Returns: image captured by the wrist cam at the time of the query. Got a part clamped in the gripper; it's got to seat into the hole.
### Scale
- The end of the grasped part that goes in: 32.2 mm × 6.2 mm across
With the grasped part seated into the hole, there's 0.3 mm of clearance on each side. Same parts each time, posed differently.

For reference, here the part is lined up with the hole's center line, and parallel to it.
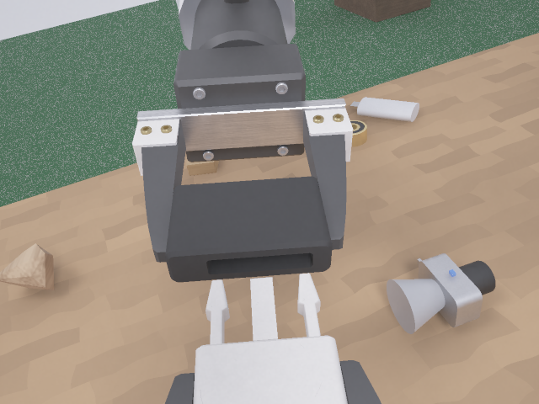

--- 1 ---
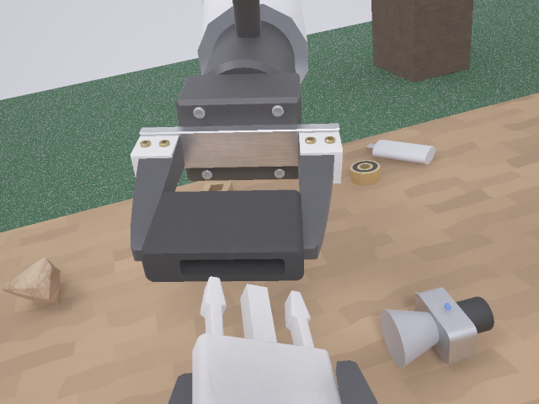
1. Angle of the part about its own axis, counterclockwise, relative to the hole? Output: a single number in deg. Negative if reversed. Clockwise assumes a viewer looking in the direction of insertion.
-23
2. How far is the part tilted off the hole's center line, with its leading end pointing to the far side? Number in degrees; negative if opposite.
1
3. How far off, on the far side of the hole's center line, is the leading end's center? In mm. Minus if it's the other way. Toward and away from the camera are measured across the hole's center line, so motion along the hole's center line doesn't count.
1.4
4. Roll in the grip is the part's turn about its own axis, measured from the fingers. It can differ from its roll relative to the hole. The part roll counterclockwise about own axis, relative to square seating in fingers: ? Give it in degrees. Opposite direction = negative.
-23
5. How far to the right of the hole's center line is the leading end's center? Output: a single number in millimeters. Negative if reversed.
7.2
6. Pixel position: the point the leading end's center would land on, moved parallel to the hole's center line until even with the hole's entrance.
(254, 272)
